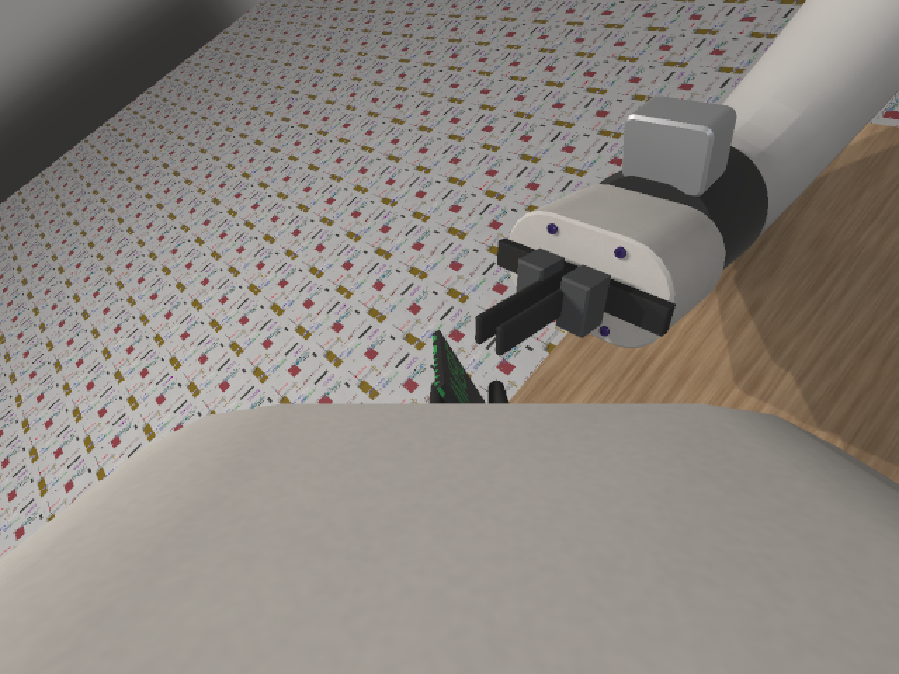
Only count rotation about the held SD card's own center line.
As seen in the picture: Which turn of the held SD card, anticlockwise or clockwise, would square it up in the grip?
Clockwise
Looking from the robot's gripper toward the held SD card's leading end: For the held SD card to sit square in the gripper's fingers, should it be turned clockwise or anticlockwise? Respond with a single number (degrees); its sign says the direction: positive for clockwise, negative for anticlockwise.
30
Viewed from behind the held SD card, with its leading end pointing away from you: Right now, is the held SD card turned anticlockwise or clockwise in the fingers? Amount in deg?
Anticlockwise, 30°
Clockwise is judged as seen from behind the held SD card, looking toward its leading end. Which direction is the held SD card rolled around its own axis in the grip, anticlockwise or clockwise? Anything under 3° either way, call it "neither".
Anticlockwise
